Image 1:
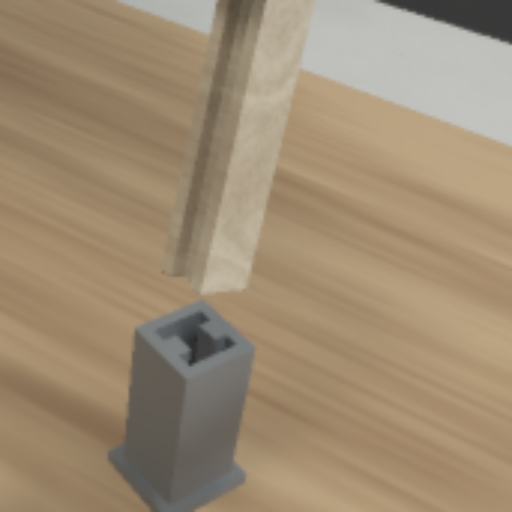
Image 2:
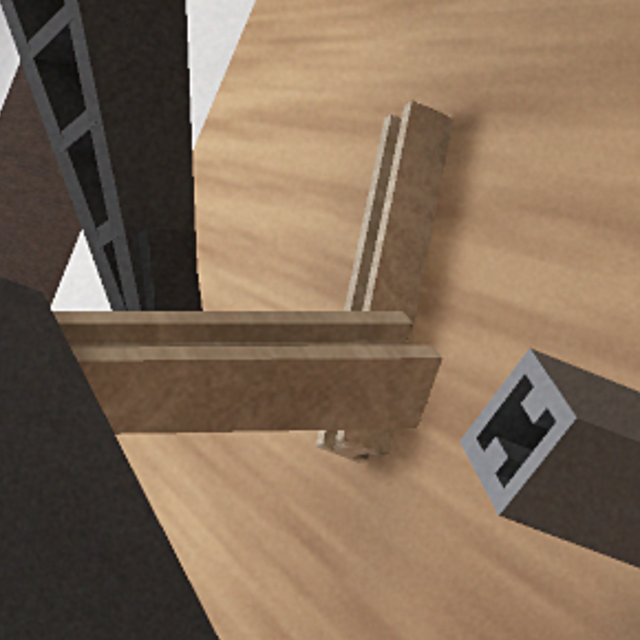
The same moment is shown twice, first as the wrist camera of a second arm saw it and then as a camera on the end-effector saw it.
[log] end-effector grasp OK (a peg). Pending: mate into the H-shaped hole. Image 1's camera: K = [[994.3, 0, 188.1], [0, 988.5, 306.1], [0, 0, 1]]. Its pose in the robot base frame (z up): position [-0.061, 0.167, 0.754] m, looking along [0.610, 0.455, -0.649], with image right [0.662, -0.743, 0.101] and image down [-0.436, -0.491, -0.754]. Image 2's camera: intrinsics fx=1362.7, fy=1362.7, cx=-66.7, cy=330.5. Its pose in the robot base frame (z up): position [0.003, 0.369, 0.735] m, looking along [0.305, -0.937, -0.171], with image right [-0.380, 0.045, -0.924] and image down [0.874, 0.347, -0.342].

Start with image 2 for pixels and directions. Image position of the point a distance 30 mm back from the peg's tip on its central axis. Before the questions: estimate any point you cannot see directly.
[149, 371]
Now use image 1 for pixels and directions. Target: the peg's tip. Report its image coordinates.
[202, 281]
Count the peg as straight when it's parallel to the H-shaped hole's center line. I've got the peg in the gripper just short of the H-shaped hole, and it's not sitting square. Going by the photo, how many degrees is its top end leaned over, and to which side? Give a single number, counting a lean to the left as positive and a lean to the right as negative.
-4°
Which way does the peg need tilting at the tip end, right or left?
Right
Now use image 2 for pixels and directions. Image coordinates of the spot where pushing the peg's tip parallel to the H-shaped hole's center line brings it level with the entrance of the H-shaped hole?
[518, 410]
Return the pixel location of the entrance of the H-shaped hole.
[514, 430]
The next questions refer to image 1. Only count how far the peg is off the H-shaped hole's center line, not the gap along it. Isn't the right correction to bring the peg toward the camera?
No
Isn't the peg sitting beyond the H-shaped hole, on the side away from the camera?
No
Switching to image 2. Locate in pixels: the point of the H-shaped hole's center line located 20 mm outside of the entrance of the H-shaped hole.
[355, 368]
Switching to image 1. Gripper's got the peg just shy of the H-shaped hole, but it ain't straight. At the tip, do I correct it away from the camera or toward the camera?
Away
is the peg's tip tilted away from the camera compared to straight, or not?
no
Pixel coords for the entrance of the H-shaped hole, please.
[195, 337]
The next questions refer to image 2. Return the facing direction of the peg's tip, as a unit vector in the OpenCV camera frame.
[0.98, 0.00, 0.19]
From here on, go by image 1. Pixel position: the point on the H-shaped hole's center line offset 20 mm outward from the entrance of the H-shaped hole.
[209, 237]
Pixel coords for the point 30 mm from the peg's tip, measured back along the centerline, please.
[247, 82]
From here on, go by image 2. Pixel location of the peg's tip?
[412, 369]
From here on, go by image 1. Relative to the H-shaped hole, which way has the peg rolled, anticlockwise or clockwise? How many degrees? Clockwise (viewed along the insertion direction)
0 degrees
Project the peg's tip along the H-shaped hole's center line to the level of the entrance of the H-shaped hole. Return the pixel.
[193, 347]
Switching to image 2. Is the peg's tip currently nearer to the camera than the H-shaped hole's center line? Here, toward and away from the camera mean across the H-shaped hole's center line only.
no
